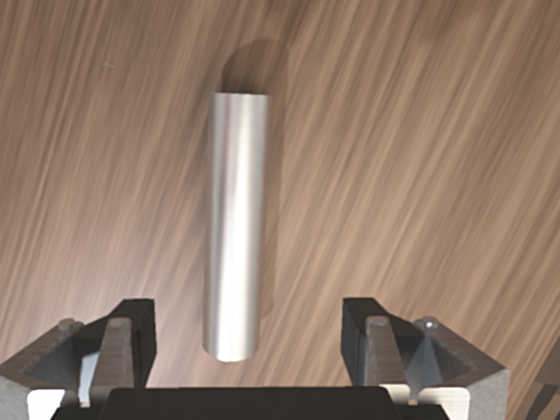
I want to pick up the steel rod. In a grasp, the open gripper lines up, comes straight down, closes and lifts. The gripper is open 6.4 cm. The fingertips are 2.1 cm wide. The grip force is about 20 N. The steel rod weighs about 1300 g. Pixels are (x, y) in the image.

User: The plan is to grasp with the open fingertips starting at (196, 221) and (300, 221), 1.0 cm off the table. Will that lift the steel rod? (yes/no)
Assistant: yes
